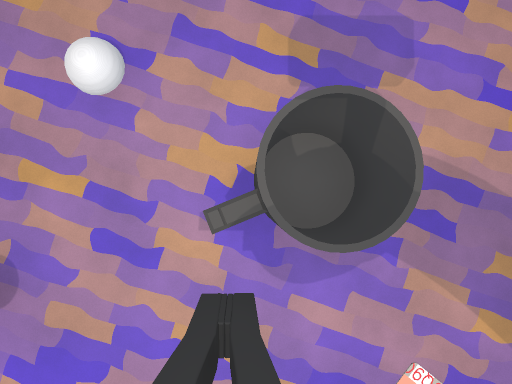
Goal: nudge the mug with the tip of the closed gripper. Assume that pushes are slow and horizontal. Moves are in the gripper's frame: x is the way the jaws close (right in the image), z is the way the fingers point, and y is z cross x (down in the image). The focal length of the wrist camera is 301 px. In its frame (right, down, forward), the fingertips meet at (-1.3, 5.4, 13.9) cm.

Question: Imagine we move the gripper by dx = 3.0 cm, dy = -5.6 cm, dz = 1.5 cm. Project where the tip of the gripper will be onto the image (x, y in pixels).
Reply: (292, 183)

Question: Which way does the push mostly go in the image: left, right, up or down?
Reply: up

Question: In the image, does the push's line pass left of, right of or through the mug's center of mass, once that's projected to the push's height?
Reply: Left of it

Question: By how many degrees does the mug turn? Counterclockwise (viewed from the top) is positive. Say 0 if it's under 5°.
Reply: -8

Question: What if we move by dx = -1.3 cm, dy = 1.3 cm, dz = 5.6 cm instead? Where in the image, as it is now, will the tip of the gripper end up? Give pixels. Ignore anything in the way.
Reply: (214, 273)

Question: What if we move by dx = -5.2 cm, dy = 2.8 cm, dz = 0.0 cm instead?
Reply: (120, 360)

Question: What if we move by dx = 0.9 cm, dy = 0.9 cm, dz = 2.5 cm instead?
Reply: (247, 296)

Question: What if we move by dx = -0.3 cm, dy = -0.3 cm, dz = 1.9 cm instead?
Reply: (225, 281)
